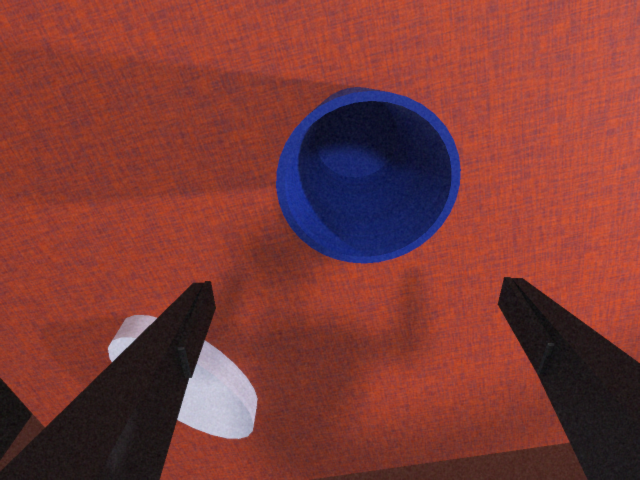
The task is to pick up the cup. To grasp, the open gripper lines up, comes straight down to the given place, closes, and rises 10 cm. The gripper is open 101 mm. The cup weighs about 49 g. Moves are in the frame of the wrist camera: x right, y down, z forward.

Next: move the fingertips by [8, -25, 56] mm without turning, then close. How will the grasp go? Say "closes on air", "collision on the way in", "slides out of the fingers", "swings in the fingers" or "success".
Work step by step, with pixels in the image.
Open fingertips: [258, 228] and [466, 224]
Their height above the table: 46 mm
Way in: clear.
The fingers overlap it by 24 mm from their tips.
They meet a corner or a slope.
That's too steep for friction to hold.
Answer: slides out of the fingers

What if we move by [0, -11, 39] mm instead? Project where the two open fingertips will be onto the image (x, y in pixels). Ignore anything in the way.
[235, 258] and [461, 254]

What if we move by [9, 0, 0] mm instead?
[238, 294] and [525, 290]
